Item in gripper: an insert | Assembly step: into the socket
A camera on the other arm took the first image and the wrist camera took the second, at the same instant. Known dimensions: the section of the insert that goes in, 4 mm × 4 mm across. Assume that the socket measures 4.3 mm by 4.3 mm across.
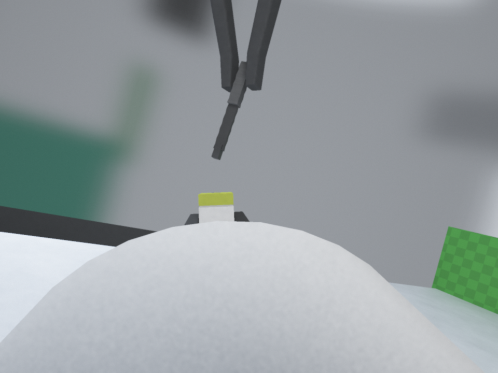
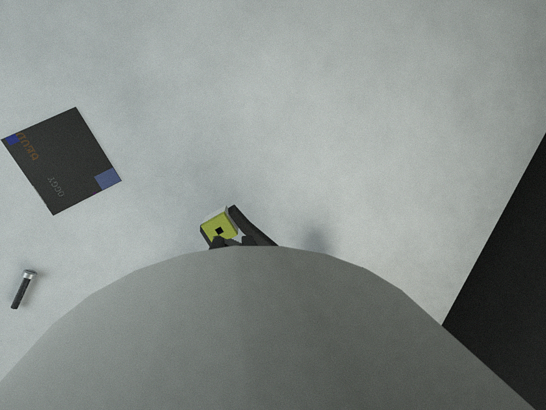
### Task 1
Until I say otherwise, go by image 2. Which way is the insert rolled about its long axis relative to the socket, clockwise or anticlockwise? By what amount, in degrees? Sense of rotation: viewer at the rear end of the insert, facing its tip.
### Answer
Can't tell exactly from this view: probably between 26° clockwise and 16° anticlockwise. A closer look or another angle would help.
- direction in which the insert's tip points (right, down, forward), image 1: [-0.31, 0.95, -0.08]
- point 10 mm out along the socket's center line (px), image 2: [218, 235]
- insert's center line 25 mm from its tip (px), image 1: [229, 116]
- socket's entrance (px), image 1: [216, 192]

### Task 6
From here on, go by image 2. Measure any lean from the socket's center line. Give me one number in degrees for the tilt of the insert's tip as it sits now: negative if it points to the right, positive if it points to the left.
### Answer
+11°

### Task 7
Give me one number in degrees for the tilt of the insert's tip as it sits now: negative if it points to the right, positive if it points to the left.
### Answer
+11°
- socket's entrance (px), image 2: [219, 230]

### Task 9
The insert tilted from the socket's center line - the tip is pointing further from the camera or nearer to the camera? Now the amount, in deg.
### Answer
further, 17°
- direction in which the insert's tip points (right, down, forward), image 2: [-0.33, -0.01, 0.94]
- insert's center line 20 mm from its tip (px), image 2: [222, 242]

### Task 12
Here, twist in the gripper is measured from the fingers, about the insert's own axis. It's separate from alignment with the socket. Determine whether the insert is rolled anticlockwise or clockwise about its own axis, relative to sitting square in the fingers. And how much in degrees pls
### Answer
Can't tell exactly from this view: probably between 19° clockwise and 23° anticlockwise. A closer look or another angle would help.
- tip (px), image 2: [216, 238]
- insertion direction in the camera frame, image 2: [-0.06, -0.24, 0.97]
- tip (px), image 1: [215, 158]
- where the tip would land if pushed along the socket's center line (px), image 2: [219, 229]
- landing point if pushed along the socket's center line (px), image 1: [216, 192]

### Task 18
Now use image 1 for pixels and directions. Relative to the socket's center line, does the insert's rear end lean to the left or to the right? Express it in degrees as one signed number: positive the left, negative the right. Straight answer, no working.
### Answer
-20

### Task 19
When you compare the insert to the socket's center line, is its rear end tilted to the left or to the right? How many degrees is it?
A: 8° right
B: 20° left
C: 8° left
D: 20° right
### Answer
D
